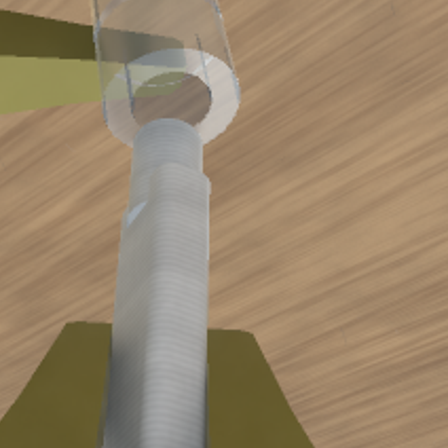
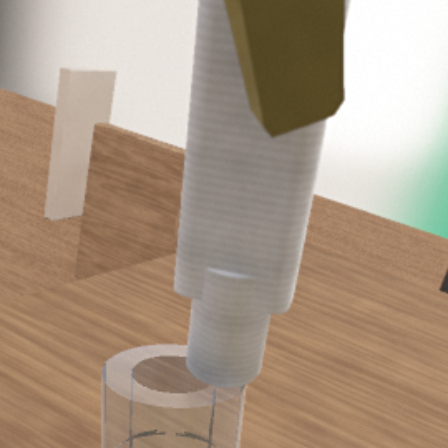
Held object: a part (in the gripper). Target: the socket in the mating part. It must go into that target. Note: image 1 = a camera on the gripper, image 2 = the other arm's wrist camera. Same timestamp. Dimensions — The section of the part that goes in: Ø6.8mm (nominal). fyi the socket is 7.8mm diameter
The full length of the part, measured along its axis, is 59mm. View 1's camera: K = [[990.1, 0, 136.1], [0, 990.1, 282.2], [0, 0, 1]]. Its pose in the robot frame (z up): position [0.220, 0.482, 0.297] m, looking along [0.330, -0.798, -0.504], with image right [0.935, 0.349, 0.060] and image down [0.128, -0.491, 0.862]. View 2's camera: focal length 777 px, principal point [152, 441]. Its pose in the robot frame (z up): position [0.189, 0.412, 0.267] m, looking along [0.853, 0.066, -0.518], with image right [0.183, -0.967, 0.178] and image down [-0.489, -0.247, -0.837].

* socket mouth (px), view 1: [171, 104]
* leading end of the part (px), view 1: [168, 143]
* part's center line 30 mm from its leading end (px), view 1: [154, 405]
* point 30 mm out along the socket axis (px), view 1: [219, 367]
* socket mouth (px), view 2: [174, 373]
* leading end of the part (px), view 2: [222, 366]
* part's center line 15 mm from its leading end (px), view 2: [245, 209]
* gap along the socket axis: 0.7 mm
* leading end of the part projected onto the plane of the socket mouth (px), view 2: [222, 373]
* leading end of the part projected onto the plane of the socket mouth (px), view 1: [167, 138]
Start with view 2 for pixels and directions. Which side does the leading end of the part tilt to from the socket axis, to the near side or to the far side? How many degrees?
far side, 9 degrees
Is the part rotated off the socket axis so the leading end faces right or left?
left
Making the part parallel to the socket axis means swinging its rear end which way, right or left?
left
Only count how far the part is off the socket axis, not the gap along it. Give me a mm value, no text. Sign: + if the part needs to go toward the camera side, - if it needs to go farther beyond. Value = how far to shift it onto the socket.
0.8
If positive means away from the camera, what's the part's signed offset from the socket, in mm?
+0.8 mm
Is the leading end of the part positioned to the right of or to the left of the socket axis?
right
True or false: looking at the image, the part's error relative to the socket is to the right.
True
